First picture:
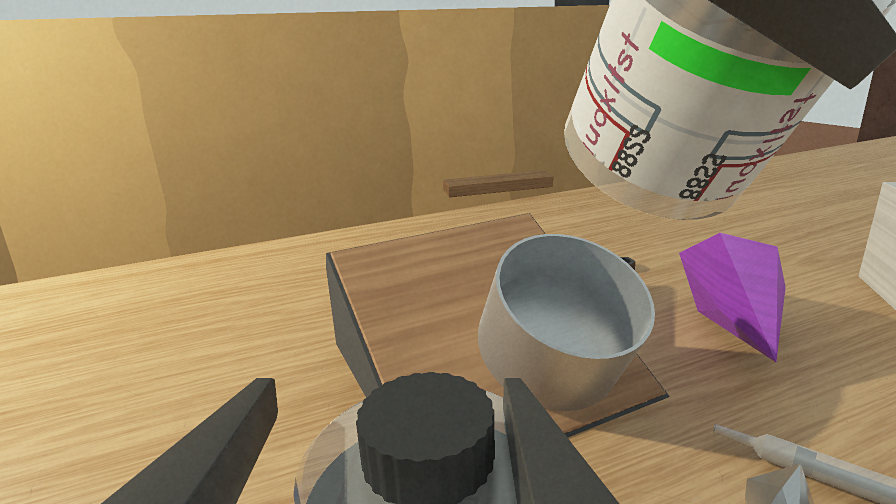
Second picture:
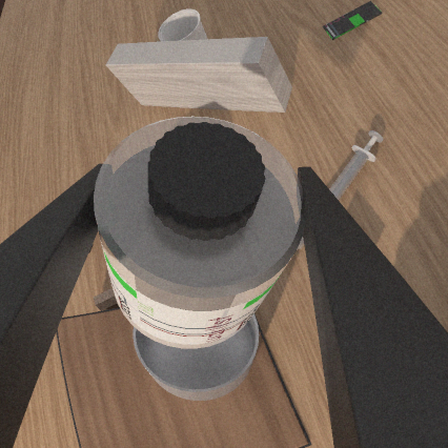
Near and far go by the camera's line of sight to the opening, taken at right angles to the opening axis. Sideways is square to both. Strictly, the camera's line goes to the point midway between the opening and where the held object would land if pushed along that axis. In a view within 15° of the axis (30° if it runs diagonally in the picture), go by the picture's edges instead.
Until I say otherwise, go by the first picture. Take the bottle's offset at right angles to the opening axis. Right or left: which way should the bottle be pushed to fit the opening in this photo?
It should be pushed to the left.
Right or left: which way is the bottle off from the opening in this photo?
It's off to the right.
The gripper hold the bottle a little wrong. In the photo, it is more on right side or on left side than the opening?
Right side
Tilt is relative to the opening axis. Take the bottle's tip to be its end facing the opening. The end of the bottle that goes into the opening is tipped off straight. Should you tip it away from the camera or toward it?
toward
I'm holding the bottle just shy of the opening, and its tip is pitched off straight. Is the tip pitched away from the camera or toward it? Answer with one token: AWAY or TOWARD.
AWAY
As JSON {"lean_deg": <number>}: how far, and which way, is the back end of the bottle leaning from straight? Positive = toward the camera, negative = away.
{"lean_deg": 7}
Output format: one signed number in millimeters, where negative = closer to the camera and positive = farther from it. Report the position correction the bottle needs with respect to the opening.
-2
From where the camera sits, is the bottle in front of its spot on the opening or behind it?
behind
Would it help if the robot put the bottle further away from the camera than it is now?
No
